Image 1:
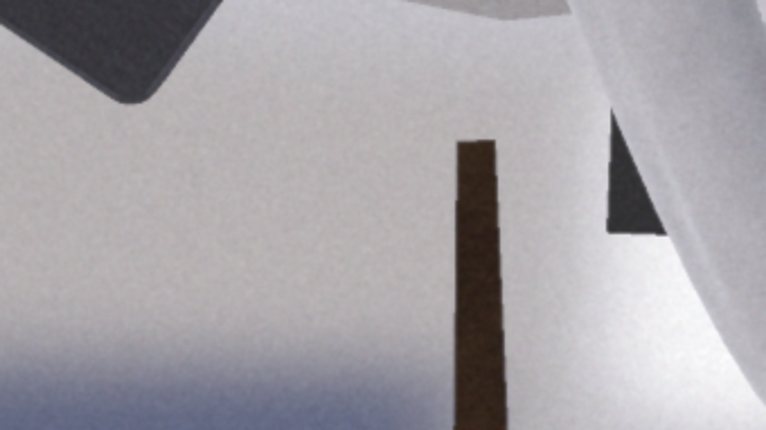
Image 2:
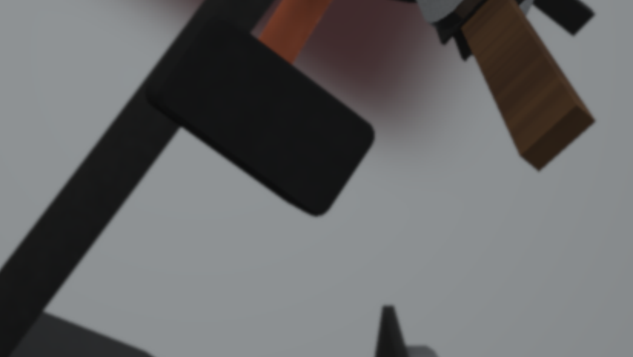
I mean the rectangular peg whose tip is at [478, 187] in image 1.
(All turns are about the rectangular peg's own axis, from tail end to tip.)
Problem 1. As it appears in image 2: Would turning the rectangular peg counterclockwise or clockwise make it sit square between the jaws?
Counterclockwise
